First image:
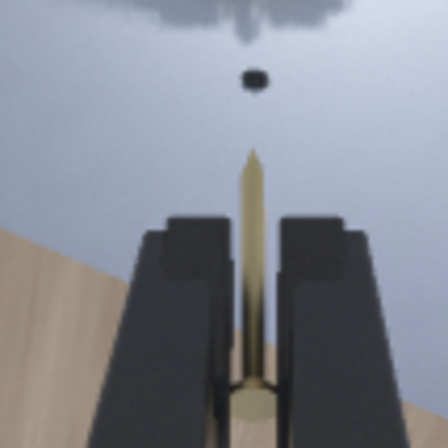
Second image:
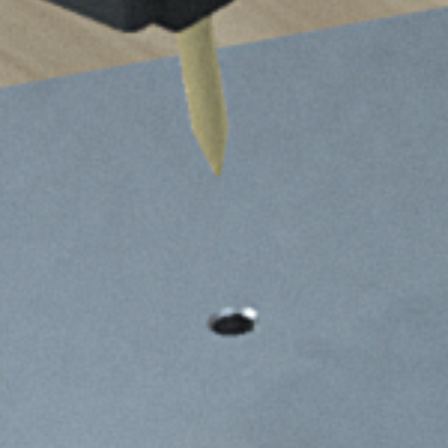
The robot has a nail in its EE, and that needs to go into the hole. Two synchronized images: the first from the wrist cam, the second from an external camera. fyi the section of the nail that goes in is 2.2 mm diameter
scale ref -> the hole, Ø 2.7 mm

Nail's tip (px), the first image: (252, 150)
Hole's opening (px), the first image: (254, 81)
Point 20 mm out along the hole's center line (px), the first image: (251, 218)
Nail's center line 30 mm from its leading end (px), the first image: (253, 400)
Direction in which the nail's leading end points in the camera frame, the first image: [-0.02, -0.76, 0.65]
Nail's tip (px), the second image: (218, 175)
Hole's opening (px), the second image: (233, 321)
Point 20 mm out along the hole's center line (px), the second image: (201, 40)
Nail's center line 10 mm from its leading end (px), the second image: (194, 29)
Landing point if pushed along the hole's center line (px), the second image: (234, 322)
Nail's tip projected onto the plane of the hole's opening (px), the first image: (254, 80)

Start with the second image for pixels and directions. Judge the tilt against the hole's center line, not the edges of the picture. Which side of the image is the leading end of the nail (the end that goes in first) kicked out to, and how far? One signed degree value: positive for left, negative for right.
-2°

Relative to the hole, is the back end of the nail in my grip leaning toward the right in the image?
No

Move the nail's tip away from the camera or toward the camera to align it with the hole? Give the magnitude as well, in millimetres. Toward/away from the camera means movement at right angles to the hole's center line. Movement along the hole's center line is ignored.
0 mm

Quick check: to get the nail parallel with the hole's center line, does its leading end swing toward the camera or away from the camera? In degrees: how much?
Away, 1 degree
